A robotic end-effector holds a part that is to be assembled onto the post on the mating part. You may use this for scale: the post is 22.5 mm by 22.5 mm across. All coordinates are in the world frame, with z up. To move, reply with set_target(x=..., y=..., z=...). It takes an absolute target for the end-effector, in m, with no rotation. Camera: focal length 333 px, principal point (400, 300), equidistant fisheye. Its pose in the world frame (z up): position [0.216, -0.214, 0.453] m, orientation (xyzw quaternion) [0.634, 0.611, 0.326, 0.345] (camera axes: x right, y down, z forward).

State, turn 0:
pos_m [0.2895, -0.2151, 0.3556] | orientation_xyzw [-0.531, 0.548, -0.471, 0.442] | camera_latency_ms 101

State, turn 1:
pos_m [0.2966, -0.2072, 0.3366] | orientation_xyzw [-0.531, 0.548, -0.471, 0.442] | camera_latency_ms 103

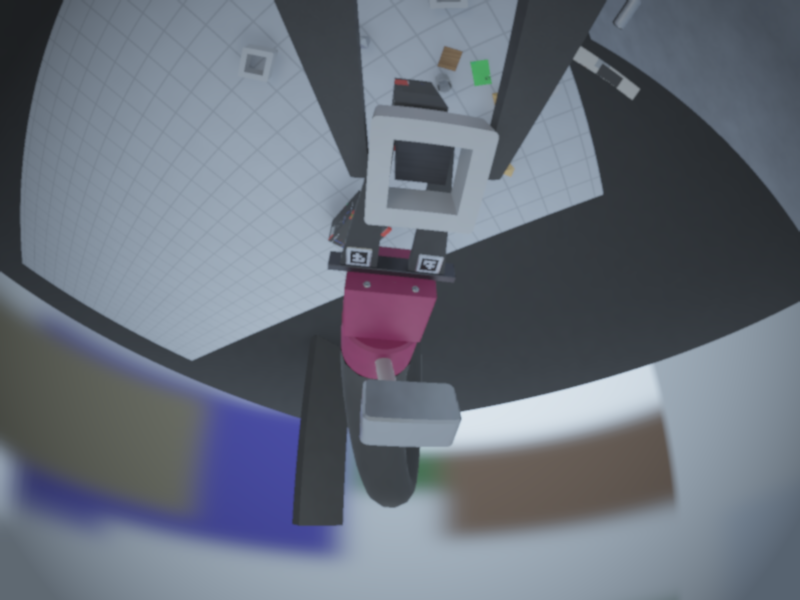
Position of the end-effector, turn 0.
[0.2895, -0.2151, 0.3556]

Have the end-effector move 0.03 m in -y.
set_target(x=0.2966, y=-0.2372, z=0.3366)

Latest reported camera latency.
103 ms
